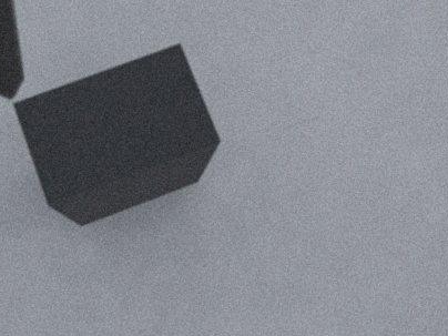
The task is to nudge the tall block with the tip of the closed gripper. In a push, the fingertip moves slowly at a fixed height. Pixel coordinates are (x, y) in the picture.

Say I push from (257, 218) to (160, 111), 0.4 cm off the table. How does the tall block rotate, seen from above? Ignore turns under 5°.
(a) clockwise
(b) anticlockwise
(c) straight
b
